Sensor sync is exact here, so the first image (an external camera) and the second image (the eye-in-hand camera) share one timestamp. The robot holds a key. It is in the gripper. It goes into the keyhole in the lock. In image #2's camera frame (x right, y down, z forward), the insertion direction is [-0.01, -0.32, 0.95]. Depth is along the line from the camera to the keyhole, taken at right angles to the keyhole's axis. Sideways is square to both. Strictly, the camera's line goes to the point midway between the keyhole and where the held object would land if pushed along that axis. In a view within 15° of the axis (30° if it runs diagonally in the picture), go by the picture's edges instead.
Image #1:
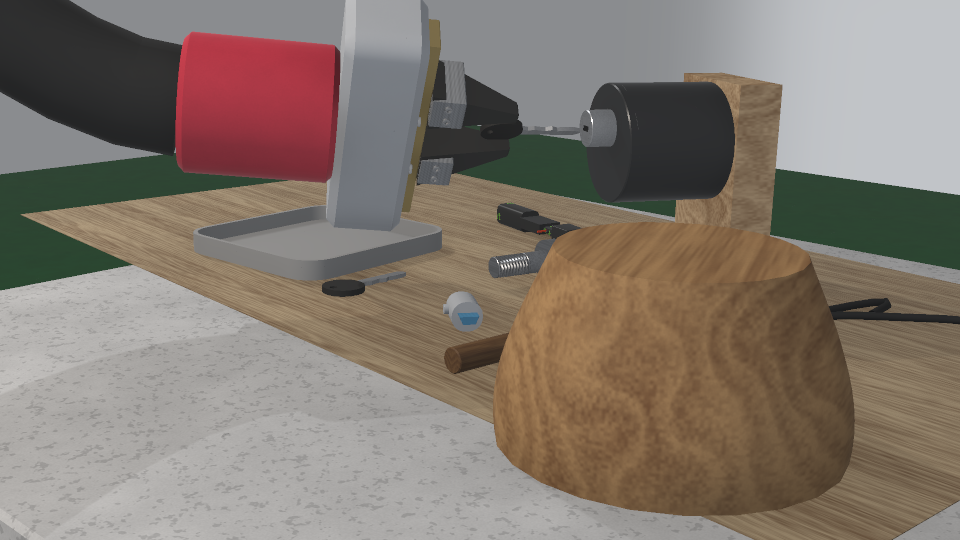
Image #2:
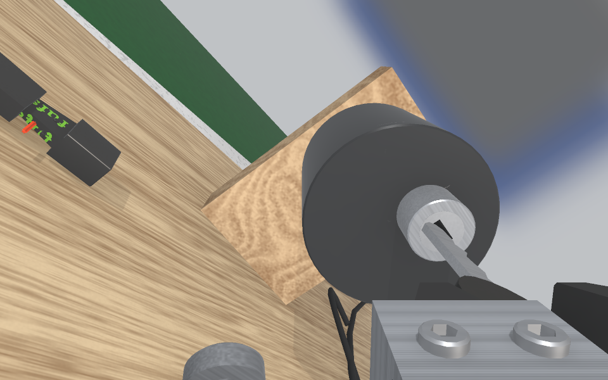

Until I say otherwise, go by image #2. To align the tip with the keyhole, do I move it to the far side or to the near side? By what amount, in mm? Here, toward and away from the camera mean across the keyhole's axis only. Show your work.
Image #2: tip at (430, 226), keyhole at (441, 231)
Image #1: tip at (579, 130), keyhole at (585, 128)
Let g be the gap along the axis, d the offset away from image #2's camera, and s the offset to the right in image #2
s ≈ -1.6 mm
In image #2 it looks -2.9 mm out along the axis: 0.52 g + 0.85 d + 0.01 s = -2.9
In image #1 it looks 3.5 mm out along the axis: 0.93 g - 0.36 d - 0.03 s = 3.5
Solving: g = 1.9 mm, d = -4.6 mm
So: 4.6 mm to the far side
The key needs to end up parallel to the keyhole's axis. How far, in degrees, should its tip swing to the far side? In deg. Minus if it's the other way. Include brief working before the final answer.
Tip at (430, 226)
30 mm back along its center line: (480, 282)
If it were straight, that would be at (476, 286)
The difference has a component of 1.2 px to the near side
At about 4.13 px/mm, that's 1.2 / 4.13 = 0.3 mm
Its tail end leans asin(0.3 / 30) = 1° that way, so its tip points to the far side
So: -1
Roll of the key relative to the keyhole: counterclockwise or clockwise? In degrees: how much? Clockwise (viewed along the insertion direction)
31° counterclockwise
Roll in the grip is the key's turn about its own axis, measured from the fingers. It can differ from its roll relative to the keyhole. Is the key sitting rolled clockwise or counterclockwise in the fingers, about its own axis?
Clockwise
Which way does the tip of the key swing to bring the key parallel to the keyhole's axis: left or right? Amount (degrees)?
2° right
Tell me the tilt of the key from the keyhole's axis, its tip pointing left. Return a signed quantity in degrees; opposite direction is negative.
+2
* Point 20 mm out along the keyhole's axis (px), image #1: (550, 129)
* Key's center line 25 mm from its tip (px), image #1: (534, 130)
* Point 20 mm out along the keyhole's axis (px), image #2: (470, 267)
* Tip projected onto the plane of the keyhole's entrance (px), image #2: (428, 223)
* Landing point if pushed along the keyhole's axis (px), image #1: (582, 130)
